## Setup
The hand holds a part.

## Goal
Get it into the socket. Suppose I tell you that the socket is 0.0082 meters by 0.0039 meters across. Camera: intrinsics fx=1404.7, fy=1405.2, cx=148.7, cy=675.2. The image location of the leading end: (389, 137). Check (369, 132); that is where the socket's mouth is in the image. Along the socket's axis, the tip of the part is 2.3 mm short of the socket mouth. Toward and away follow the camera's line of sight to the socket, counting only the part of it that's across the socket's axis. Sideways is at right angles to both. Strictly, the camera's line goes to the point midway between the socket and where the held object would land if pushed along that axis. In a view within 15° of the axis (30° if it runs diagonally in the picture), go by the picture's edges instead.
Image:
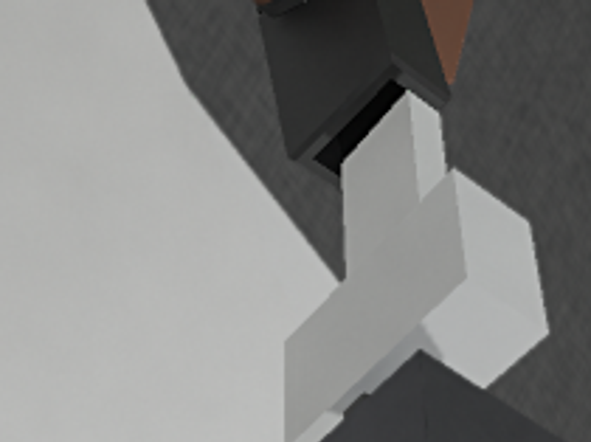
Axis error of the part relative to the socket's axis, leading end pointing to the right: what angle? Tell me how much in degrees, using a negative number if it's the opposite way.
6
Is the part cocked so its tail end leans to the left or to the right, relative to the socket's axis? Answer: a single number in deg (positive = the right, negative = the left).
-6
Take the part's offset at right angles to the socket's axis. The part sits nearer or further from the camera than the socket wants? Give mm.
Nearer, 0.9 mm.
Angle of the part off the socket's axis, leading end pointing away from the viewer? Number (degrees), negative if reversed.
8
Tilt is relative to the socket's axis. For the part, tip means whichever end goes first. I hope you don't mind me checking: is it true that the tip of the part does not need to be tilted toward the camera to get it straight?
No
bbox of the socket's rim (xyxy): [312, 78, 428, 182]
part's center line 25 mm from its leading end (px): (407, 363)
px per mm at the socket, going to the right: 14.1
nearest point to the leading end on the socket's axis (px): (374, 152)
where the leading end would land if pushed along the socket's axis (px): (383, 116)
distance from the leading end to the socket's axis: 1.6 mm
